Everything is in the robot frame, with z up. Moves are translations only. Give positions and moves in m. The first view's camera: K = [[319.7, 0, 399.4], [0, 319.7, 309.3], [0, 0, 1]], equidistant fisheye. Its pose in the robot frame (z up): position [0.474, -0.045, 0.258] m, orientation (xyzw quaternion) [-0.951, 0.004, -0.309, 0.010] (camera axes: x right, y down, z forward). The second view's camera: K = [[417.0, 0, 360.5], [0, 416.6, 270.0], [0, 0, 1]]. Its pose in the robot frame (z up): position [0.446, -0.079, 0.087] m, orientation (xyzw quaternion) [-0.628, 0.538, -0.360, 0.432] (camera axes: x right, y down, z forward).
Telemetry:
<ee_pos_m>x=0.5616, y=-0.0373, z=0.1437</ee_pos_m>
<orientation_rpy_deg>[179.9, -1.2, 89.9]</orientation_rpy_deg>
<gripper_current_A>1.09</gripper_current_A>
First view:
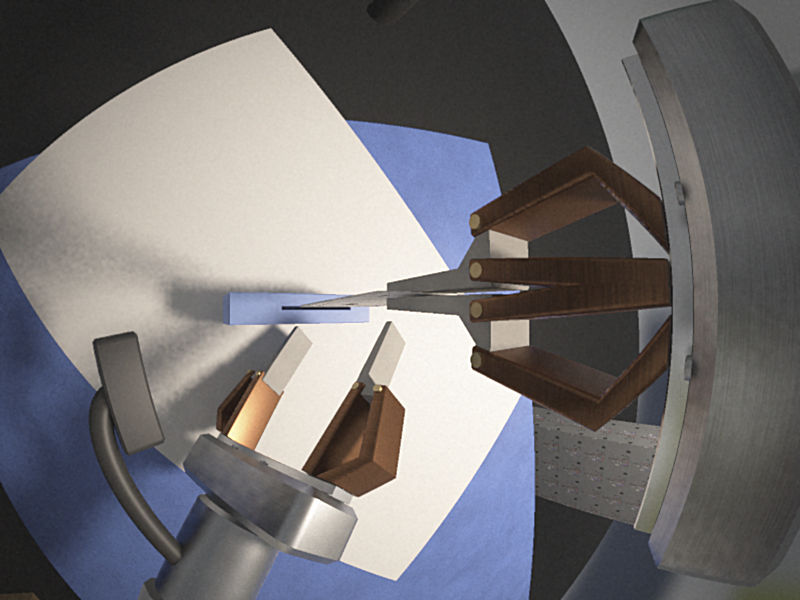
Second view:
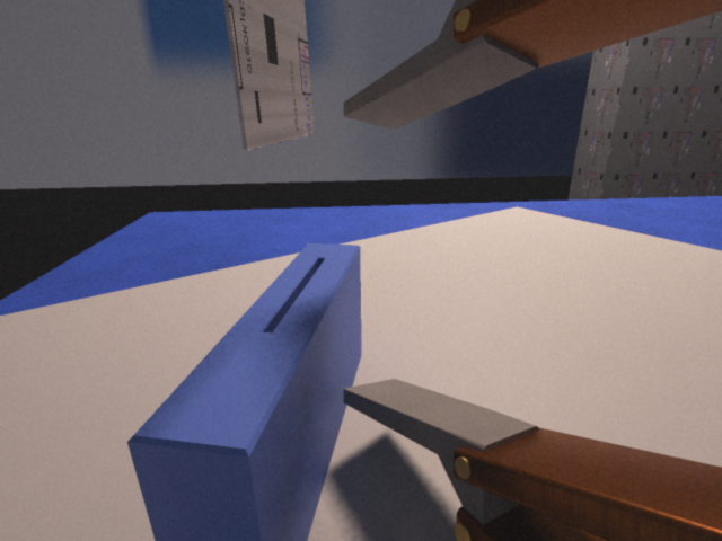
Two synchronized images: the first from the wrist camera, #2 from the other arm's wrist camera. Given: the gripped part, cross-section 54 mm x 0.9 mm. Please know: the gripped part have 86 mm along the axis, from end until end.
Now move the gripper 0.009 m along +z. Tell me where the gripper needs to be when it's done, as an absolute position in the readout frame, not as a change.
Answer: x=0.5616, y=-0.0373, z=0.1527
